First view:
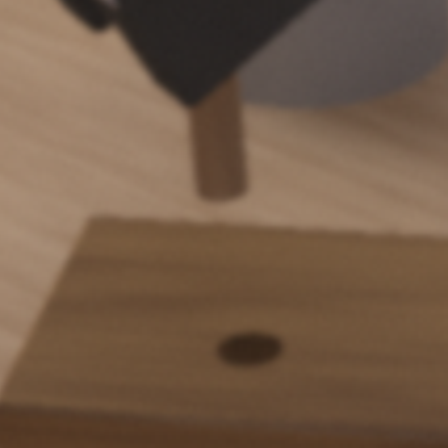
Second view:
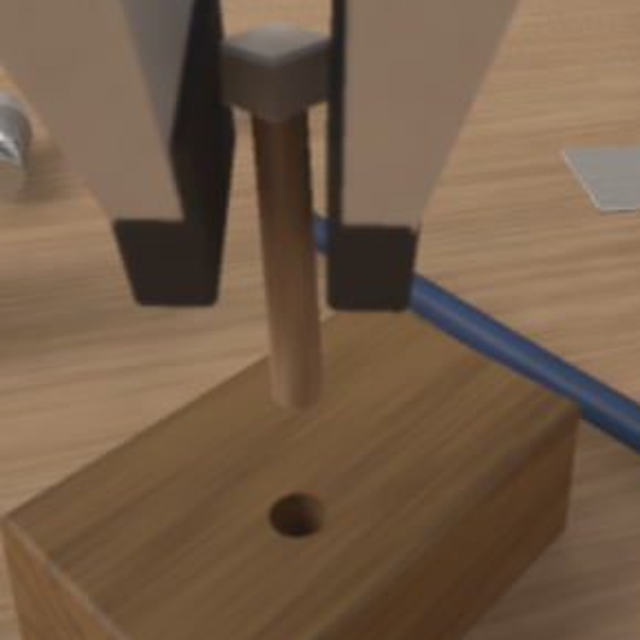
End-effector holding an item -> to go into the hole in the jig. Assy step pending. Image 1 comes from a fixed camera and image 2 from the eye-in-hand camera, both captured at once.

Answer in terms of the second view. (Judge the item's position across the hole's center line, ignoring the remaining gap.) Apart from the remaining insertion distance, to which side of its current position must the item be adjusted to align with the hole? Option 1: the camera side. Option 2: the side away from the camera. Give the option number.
2
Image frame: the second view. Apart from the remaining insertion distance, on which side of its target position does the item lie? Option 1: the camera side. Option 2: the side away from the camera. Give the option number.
1
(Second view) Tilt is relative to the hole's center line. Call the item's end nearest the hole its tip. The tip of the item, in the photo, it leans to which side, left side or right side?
right
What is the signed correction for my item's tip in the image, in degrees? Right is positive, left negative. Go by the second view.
-2°
